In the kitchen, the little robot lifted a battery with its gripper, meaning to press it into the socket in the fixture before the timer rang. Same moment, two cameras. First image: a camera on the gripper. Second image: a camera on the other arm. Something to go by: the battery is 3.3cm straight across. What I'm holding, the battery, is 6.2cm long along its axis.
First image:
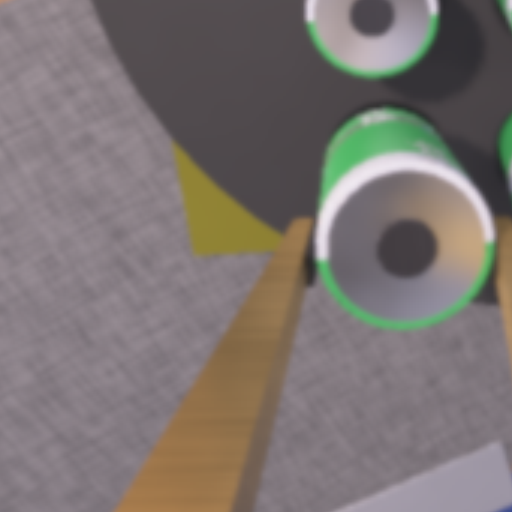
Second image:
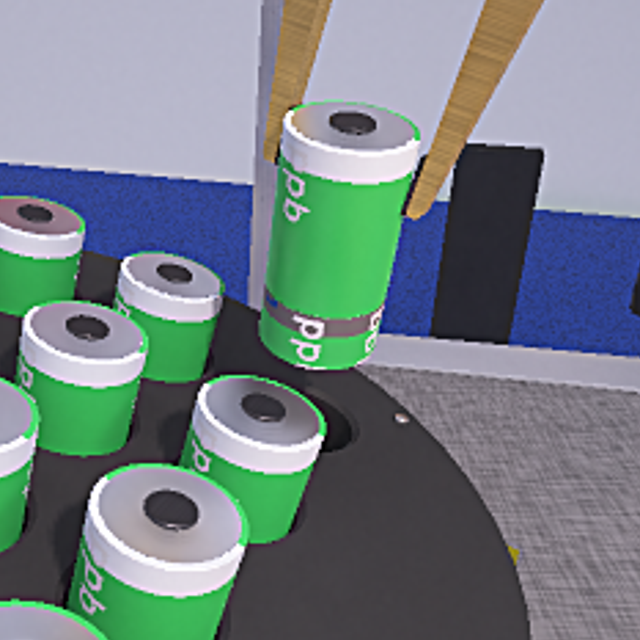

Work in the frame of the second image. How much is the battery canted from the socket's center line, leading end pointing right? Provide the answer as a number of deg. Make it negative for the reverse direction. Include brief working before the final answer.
Leading end at (316, 336)
50 mm back along its center line: (344, 168)
If it were straight, that would be at (375, 165)
The difference has a component of 27.6 px left
At about 3.99 px/mm, that's 27.6 / 3.99 = 6.9 mm
Its back end leans asin(6.9 / 50) = 8° that way, so its leading end points right
Answer: 8
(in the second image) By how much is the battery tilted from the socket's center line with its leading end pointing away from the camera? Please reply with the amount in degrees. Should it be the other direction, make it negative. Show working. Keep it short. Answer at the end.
If it were straight, the battery would be seen about 65° from end-on
It's seen about 57° from end-on
Its back end leans 65 - 57 = 8° closer to the camera, so its leading end points farther from the camera
Answer: 8
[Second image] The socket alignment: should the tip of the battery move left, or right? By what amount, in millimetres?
Right, 2.8 mm
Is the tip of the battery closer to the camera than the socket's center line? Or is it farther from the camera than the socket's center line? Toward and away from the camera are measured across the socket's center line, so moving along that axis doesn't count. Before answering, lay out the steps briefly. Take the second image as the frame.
The second image: leading end at (316, 336), socket at (299, 414)
The first image: leading end at (386, 170), socket at (389, 159)
Let g be the gap along the axis, d the offset away from the second image's camera, and s the offset to the right in the second image
s ≈ -2.8 mm
In the second image it looks 22.3 mm out along the axis: 0.87 g + 0.5 d = 22.3
In the first image it looks 3.0 mm out along the axis: 0.4 g + 0.87 d + 0.29 s = 3.0
Solving: g = 31.4 mm, d = -10.1 mm
Answer: Closer
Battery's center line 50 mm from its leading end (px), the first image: (402, 228)
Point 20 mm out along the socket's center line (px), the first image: (387, 186)
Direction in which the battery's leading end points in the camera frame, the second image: [-0.06, 0.76, 0.64]
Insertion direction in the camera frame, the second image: [-0.24, 0.81, 0.53]
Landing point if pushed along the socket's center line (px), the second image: (285, 426)
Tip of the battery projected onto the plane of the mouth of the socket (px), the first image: (390, 128)
